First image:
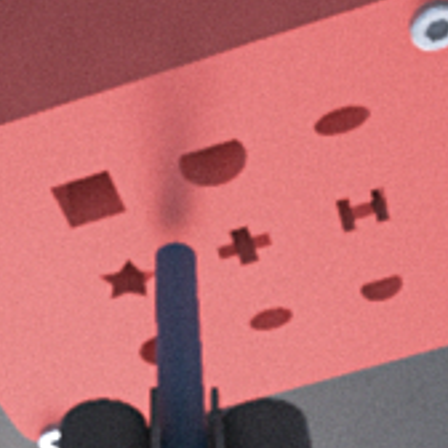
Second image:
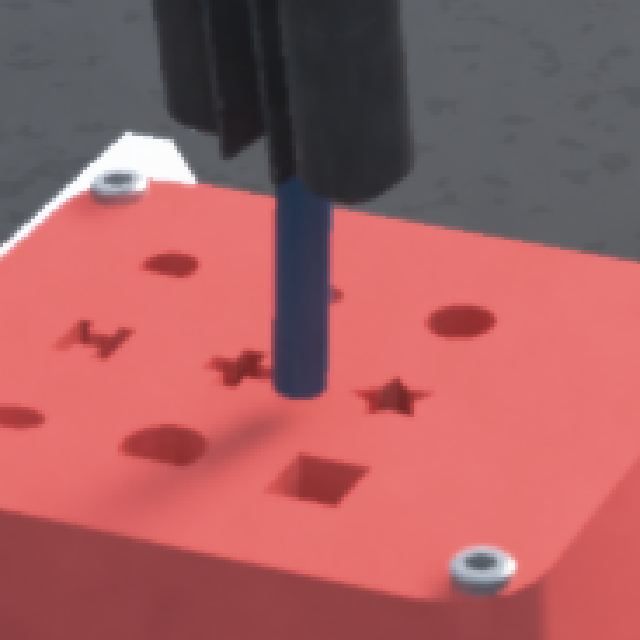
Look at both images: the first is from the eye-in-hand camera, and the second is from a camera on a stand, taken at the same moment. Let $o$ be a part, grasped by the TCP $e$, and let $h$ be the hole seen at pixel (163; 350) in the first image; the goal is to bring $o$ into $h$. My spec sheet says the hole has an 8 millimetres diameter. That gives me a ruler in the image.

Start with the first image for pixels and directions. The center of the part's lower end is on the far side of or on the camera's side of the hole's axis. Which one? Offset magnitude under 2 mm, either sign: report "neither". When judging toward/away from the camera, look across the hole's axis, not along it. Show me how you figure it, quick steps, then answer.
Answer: The first image: tip at (175, 257), hole at (163, 350)
The second image: tip at (300, 384), hole at (460, 321)
Let g be the gap along the axis, d the offset away from the first image's camera, and s the offset to the right in the first image
s ≈ 4.2 mm
In the first image it looks -12.9 mm out along the axis: 0.78 g + 0.63 d - 0.01 s = -12.9
In the second image it looks -17.3 mm across the axis (right is positive): 0.59 d - 0.81 s = -17.3
Solving: g = 2.5 mm, d = -23.6 mm
So: camera's side
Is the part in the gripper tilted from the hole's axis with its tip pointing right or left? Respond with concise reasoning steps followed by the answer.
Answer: Tip at (175, 257)
30 mm back along its center line: (182, 430)
If it were straight, that would be at (206, 429)
The difference has a component of 24.5 px left
At about 8.11 px/mm, that's 24.5 / 8.11 = 3.0 mm
Its tail end leans asin(3.0 / 30) = 6° that way, so its tip points right
So: right
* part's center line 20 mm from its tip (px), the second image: (303, 223)
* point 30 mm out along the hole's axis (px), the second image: (449, 75)
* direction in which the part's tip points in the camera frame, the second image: [-0.04, 0.84, 0.54]
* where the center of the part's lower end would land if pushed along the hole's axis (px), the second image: (301, 404)
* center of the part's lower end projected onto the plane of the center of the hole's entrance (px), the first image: (173, 244)
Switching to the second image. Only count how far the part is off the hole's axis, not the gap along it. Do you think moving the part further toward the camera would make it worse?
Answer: Yes
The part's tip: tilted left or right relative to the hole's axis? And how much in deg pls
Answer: left, 4°
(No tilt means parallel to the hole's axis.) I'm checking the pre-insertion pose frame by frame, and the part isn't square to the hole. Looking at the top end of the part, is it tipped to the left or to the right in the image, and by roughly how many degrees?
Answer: To the right, about 4°
